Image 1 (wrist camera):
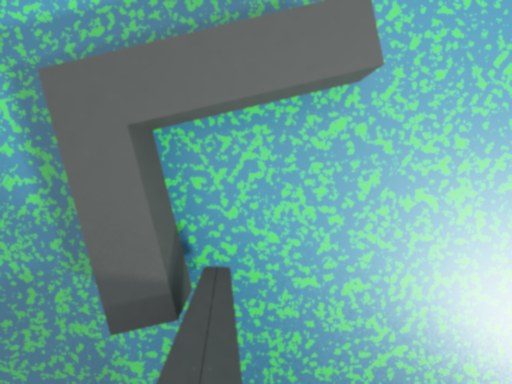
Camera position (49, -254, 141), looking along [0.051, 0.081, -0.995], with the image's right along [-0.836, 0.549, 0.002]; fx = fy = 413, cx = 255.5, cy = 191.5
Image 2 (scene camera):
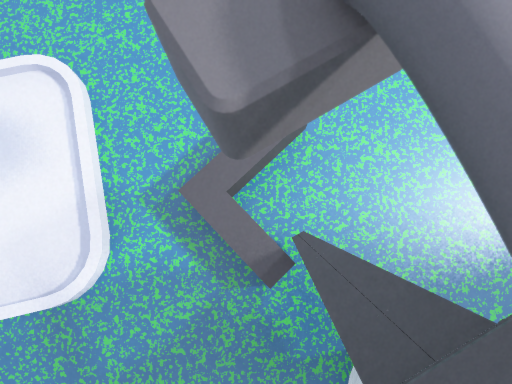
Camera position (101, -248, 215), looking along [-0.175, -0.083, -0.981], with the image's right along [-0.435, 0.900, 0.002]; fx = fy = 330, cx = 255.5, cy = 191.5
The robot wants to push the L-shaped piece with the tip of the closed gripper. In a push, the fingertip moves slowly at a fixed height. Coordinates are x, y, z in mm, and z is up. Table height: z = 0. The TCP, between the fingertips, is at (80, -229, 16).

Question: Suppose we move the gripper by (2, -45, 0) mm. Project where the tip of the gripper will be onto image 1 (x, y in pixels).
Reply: (128, 156)

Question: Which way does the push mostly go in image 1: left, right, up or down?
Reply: up

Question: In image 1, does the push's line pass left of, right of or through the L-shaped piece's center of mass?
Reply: Left of it

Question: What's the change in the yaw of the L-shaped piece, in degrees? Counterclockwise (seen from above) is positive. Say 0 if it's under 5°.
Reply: -18

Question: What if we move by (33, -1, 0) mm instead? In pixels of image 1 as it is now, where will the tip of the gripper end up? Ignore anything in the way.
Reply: (127, 329)
